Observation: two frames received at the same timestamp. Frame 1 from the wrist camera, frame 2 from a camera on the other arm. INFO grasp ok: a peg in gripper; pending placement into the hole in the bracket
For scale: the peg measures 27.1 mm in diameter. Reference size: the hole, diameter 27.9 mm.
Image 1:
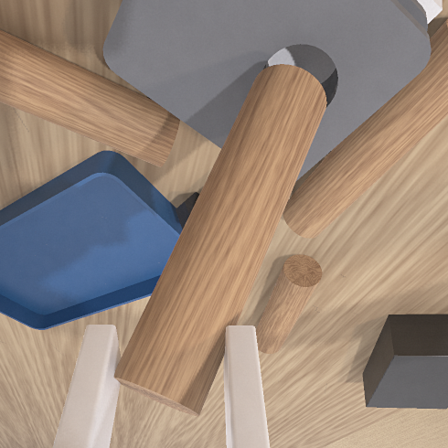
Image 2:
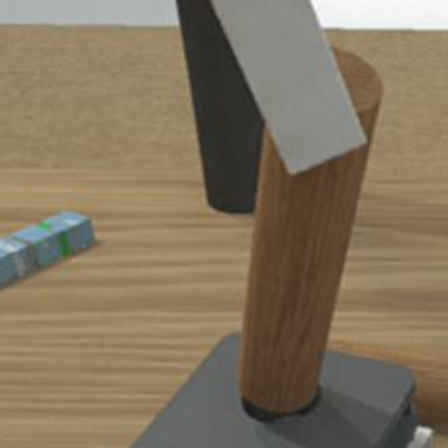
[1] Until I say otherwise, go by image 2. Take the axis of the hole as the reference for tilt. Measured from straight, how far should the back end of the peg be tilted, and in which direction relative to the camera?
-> 12°, away from the camera

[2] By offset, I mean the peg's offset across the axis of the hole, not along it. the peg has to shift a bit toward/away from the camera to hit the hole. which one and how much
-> away, 2 mm

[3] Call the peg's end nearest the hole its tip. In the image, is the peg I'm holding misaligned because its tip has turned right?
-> No
